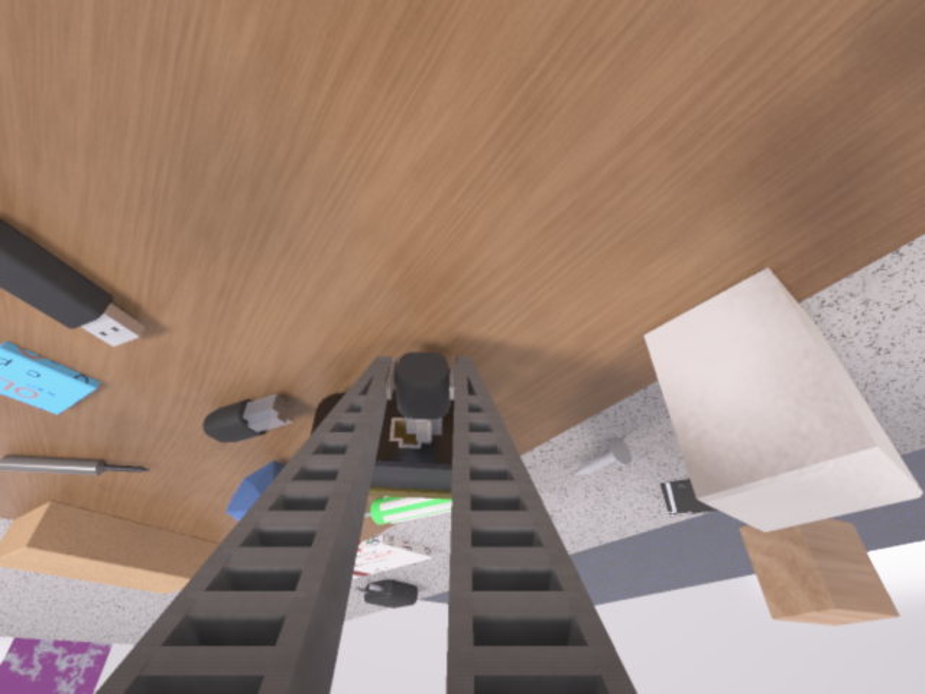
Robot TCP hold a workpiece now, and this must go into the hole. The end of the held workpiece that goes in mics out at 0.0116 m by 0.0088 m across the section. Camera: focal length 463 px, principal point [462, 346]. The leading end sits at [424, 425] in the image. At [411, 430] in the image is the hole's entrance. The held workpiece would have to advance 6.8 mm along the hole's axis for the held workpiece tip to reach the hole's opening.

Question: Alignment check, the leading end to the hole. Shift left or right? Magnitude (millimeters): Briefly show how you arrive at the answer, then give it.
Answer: Leading end at [424, 425], hole at [411, 430]
Gap along the axis ≈ 6.8 mm
Pushed straight in, it lands at [423, 435]
Its miss has a component of 12.8 px right
Scale that way ≈ 2.83 px/mm
Offset = 12.8 / 2.83 = 4.5 mm
Answer: 4.5 mm left
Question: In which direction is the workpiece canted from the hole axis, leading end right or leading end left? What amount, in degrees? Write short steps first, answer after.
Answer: Leading end at [424, 425]
30 mm back along its center line: [423, 377]
If it were straight, that would be at [431, 375]
The difference has a component of 8.5 px left
At about 3.44 px/mm, that's 8.5 / 3.44 = 2.5 mm
Its back end leans asin(2.5 / 30) = 5° that way, so its leading end points right
Answer: 5° right
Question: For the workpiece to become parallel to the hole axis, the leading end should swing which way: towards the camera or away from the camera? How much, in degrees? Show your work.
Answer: Leading end at [424, 425]
30 mm back along its center line: [423, 377]
If it were straight, that would be at [431, 375]
The difference has a component of 2.6 px towards the camera
At about 2.83 px/mm, that's 2.6 / 2.83 = 0.9 mm
Its back end leans asin(0.9 / 30) = 2° that way, so its leading end points away from the camera
Answer: 2° towards
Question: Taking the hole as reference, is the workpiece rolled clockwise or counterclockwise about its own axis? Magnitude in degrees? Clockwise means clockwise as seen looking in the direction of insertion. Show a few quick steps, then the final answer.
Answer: Across its leading end, its midline runs from [407, 425] to [441, 426]
Matched to the hole, that would run from [407, 425] to [441, 426]
So it's rolled about 0°
Answer: 0°
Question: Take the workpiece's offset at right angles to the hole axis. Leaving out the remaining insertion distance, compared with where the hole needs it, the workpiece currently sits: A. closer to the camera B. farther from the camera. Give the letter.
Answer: A
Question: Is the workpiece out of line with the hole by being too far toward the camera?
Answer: Yes
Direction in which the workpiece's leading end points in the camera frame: [-0.05, 0.60, 0.80]
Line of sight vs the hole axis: 28°
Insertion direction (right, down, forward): [-0.13, 0.62, 0.78]
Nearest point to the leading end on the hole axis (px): [411, 420]
